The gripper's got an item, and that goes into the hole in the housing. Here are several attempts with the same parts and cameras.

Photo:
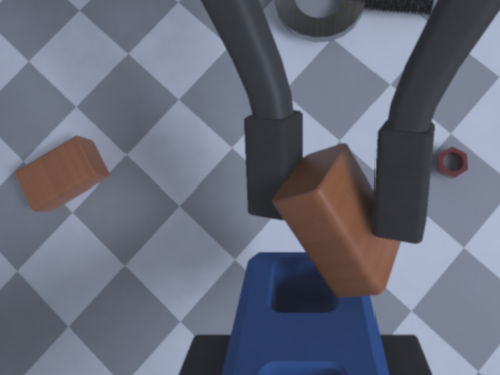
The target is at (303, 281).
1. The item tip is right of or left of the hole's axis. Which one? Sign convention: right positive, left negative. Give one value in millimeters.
+13.7
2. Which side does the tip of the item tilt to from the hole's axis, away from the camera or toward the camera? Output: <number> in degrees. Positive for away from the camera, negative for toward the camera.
+5
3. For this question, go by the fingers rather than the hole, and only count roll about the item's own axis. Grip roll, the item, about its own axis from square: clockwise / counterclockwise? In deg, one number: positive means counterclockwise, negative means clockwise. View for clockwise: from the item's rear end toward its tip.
-5

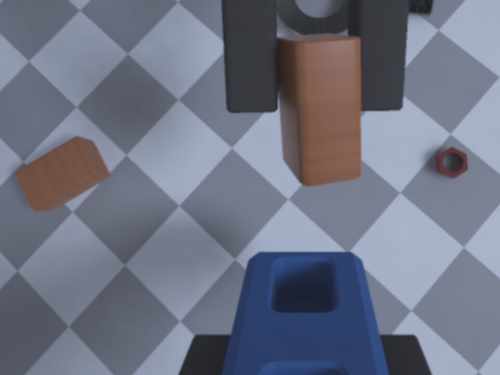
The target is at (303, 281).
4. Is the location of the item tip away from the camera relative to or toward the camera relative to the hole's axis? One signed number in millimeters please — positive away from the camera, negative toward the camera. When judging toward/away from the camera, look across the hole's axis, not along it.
+0.3
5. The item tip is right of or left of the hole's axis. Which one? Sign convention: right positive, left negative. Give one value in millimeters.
+3.2
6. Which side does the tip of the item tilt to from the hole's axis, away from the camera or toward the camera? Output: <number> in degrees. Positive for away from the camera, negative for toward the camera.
0
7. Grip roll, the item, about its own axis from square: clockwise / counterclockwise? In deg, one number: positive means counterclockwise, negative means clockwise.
+12

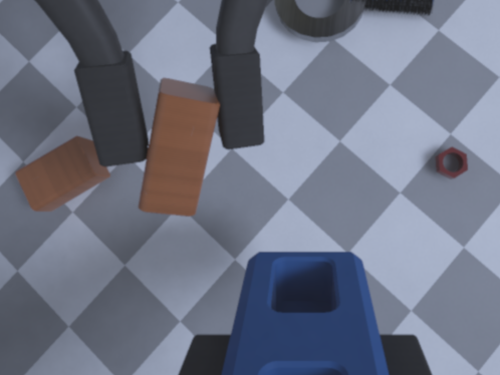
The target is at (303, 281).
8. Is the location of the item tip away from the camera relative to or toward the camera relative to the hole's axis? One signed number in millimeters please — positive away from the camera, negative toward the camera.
+14.6
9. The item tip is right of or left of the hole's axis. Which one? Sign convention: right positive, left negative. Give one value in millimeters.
-28.0
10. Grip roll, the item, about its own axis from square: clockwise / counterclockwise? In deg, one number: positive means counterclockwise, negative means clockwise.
0

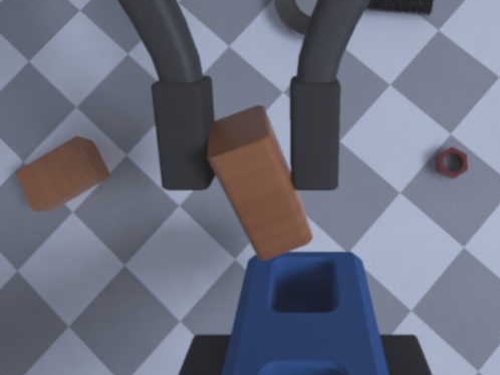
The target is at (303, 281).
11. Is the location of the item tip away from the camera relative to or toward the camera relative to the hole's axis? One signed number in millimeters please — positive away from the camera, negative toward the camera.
+3.6
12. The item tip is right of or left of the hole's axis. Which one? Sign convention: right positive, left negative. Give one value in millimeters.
-4.6
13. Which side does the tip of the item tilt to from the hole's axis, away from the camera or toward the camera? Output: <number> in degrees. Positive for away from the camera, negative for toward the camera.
+12
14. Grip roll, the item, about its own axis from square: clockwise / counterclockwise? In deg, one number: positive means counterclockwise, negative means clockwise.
+10

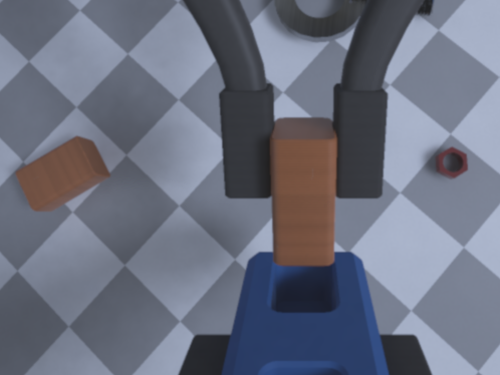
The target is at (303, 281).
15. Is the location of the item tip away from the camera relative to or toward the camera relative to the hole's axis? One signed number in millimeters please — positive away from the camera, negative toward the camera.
0.0
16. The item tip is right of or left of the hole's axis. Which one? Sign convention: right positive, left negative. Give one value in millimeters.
0.0
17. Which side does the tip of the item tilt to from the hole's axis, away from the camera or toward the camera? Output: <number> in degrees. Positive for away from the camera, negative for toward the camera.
0
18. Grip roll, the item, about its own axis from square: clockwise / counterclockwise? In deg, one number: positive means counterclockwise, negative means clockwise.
0

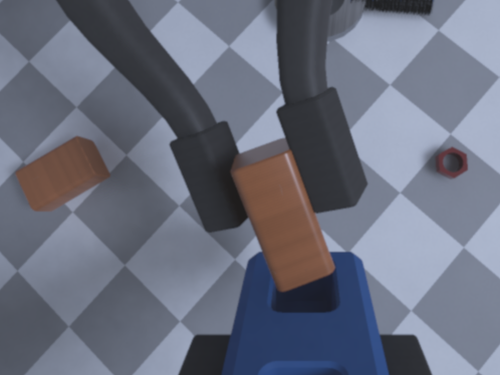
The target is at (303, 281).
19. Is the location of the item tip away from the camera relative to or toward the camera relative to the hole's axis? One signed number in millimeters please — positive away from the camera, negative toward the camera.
-1.8
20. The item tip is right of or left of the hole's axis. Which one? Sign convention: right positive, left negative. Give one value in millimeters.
-0.1
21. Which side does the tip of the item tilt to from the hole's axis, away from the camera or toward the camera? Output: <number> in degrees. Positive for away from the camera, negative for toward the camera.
-6
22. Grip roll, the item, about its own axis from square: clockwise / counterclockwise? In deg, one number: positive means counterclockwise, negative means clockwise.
+28

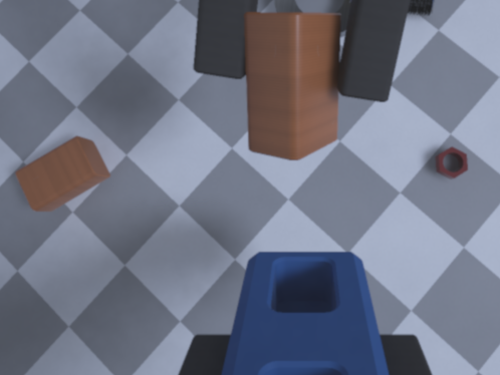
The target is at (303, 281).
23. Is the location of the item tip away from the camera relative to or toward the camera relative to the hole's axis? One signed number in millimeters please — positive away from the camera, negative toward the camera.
+2.0
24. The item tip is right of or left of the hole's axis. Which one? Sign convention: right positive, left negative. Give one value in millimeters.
-1.7
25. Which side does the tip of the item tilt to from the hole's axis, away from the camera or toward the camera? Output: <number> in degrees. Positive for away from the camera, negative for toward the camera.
0
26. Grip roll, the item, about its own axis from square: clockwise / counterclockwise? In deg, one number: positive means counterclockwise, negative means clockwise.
-32

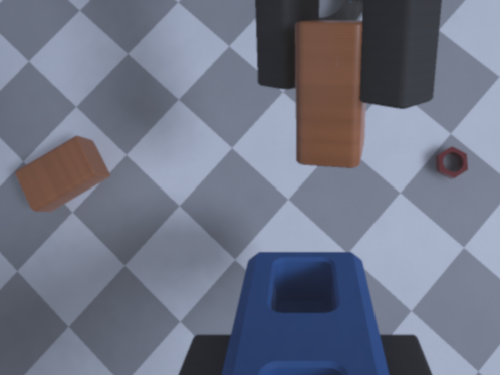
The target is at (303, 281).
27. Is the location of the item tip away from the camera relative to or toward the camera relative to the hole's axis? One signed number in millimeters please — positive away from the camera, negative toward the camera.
+1.8
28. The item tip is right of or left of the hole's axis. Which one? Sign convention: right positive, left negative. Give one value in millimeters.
+5.6
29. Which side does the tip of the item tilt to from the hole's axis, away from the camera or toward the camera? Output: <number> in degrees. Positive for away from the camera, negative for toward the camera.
0
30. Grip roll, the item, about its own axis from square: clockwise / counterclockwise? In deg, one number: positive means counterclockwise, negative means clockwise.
+32
